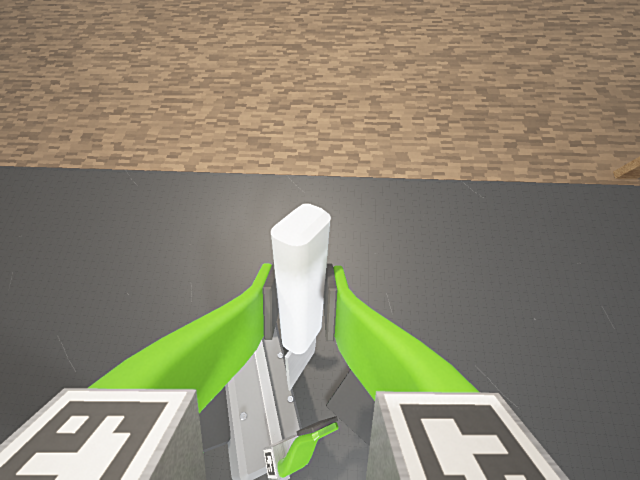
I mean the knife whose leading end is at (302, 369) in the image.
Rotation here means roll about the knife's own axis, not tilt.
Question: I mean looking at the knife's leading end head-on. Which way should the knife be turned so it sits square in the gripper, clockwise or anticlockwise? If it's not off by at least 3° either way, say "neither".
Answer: clockwise
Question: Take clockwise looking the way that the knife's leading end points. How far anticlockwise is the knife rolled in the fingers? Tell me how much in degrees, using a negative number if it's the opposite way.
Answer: -31.1
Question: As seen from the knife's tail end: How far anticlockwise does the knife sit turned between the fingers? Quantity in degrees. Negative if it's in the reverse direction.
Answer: -31.1
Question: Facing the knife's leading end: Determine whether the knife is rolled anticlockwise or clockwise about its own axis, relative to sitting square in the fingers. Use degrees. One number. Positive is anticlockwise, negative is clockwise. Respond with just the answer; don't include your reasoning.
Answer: 31.1
